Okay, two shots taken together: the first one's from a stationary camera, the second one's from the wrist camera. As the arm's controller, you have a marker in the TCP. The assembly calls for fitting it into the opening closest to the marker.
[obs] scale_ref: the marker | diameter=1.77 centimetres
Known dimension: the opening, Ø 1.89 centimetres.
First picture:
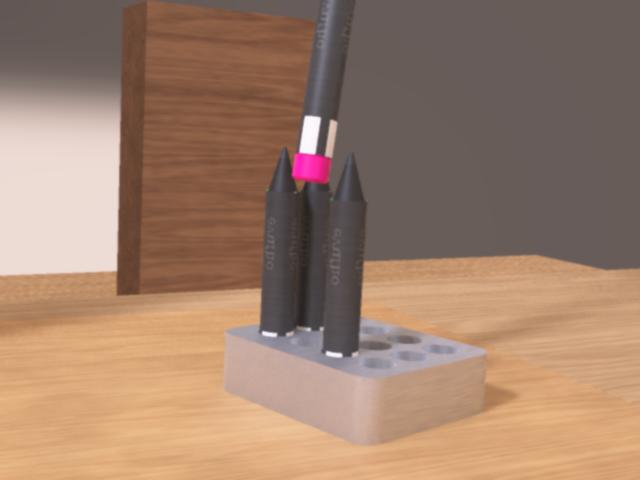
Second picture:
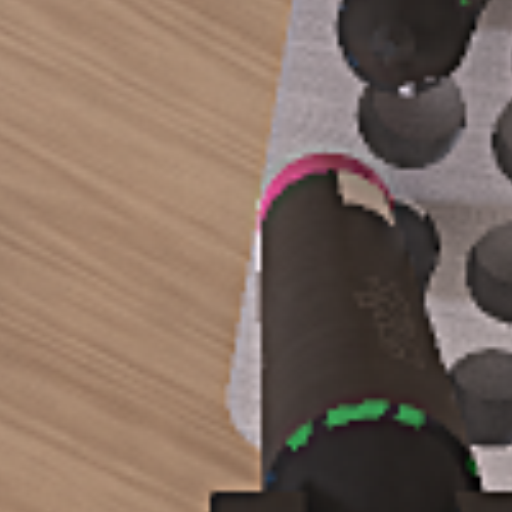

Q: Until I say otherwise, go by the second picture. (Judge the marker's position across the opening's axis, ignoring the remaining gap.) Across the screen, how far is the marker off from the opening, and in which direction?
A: 5.2 mm to the left
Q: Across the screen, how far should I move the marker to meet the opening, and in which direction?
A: 5.2 mm to the right
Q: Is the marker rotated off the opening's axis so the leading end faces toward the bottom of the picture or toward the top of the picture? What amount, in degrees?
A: 0.6° up
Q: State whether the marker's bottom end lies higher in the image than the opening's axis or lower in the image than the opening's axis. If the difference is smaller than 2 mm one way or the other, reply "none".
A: none
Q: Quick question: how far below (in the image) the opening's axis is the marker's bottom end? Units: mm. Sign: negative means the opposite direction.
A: 0.6
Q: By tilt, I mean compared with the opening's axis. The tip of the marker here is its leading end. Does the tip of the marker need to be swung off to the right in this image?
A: Yes.
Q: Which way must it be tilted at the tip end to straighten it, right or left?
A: right
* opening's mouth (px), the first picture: (307, 341)
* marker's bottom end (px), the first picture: (309, 180)
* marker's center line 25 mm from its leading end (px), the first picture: (317, 130)
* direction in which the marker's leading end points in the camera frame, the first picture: [-0.15, 0.99, 0.01]
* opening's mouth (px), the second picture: (411, 115)
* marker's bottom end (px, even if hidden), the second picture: (326, 217)
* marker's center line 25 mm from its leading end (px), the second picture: (333, 264)
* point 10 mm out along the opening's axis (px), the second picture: (406, 124)
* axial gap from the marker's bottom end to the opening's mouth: 81.2 mm
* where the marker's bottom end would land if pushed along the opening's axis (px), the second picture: (381, 118)
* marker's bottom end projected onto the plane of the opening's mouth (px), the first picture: (301, 343)
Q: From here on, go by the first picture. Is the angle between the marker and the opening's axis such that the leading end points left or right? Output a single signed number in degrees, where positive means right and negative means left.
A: -5.8
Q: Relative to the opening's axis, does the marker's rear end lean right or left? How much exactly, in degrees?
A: 5.8° right
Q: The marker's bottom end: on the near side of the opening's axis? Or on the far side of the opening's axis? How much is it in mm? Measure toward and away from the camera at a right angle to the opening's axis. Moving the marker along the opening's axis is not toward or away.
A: 4.5 mm to the near side
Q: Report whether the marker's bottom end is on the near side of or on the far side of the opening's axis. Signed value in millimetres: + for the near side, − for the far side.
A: 4.5
